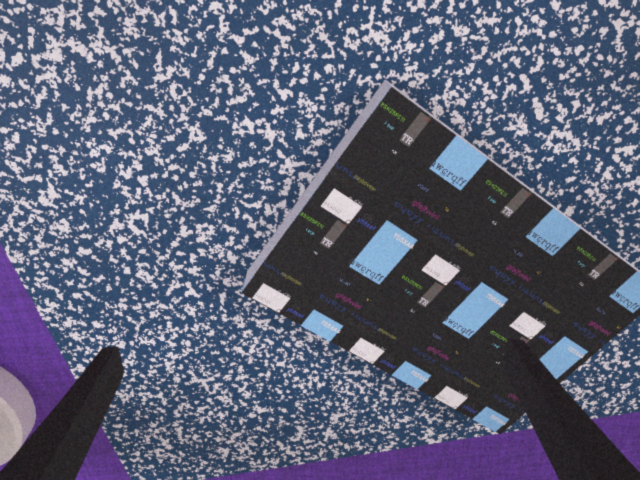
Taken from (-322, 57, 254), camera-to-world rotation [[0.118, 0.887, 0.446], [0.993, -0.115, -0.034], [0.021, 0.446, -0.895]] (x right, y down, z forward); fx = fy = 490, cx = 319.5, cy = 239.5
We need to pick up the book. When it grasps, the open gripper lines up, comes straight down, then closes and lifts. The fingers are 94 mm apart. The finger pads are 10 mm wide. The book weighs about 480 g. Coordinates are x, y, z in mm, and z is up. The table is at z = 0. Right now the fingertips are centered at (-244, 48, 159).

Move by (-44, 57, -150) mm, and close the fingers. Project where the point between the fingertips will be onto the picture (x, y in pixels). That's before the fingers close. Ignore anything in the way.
(417, 63)

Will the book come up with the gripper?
No.

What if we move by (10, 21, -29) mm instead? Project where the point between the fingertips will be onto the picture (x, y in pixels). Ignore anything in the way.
(385, 311)

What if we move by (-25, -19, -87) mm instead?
(254, 159)

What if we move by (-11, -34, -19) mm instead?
(186, 291)

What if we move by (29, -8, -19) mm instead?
(300, 389)
